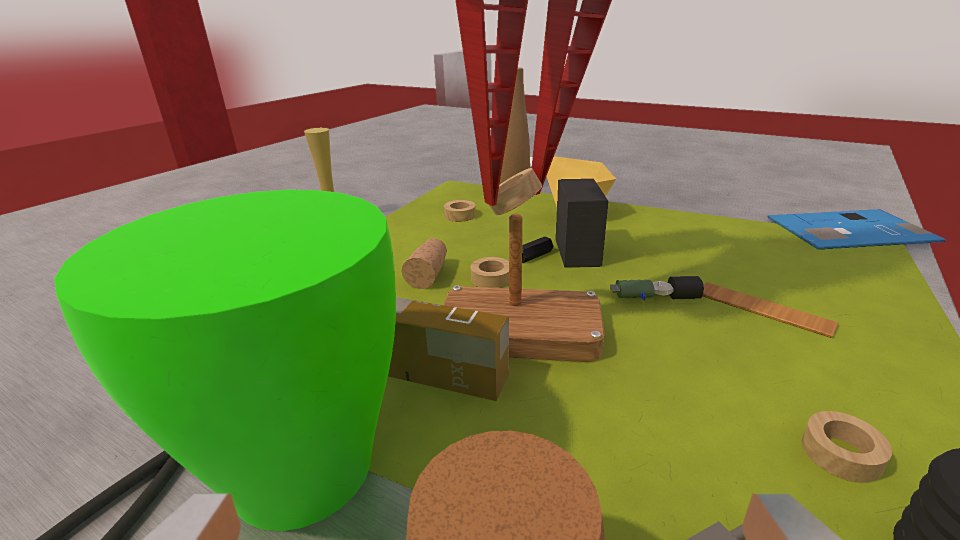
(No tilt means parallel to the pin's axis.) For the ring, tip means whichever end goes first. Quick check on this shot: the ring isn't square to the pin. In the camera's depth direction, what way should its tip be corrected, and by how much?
Away from the camera, 7°
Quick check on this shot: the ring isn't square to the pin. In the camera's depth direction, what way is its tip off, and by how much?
Toward the camera, 7°
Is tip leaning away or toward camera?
toward
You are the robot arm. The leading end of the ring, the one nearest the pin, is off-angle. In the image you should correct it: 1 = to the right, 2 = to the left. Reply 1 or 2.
2
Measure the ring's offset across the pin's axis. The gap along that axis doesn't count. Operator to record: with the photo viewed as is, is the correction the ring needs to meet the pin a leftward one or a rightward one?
Leftward
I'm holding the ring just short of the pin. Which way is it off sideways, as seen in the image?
Right.
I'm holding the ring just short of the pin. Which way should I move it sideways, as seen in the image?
Left.
